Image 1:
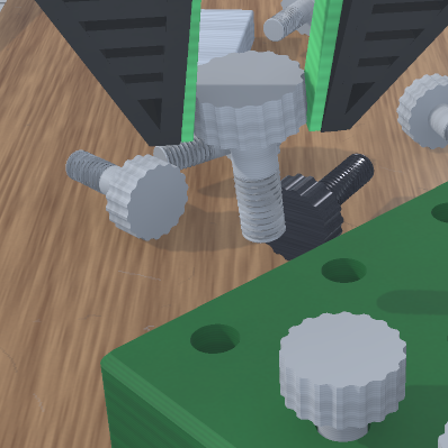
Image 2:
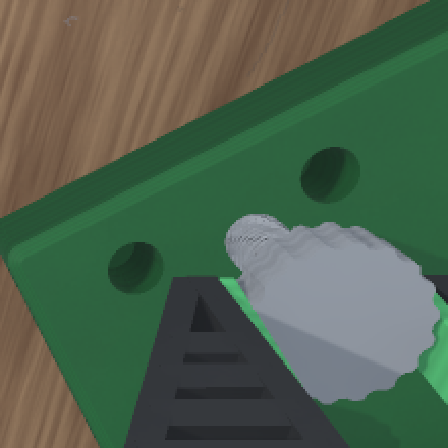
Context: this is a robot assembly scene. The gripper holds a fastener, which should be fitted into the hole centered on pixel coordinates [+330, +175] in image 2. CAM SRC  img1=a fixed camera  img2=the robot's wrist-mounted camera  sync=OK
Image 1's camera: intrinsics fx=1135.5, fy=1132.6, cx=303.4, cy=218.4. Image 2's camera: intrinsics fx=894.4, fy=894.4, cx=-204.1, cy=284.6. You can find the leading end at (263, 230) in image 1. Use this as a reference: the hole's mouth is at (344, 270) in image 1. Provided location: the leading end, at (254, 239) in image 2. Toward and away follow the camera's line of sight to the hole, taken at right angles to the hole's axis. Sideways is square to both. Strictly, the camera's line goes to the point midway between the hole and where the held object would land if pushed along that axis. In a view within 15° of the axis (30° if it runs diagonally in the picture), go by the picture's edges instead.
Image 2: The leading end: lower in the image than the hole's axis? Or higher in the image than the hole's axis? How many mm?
Lower, 12.6 mm
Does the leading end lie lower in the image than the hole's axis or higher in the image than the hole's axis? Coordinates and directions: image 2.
Lower
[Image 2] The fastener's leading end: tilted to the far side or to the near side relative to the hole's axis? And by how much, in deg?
Far side, 2.7 degrees
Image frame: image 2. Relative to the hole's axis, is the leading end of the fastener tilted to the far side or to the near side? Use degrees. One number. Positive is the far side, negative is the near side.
2.7
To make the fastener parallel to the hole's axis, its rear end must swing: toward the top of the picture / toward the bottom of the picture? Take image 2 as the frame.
Up
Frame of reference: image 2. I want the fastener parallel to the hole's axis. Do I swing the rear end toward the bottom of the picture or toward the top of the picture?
Up
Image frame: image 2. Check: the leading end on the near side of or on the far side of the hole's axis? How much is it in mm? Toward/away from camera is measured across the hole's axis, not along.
Near side, 12.7 mm
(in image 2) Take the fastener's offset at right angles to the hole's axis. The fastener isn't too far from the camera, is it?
No, it isn't.
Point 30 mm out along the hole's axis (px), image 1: (344, 127)
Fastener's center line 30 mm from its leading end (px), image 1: (245, 80)
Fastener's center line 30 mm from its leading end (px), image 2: (340, 324)
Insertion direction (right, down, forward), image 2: [0.07, -0.29, 0.96]
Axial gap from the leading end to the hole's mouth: 15.2 mm
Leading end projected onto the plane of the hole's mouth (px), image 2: (213, 216)
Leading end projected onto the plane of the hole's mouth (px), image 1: (266, 302)
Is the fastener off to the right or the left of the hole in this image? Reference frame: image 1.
The left
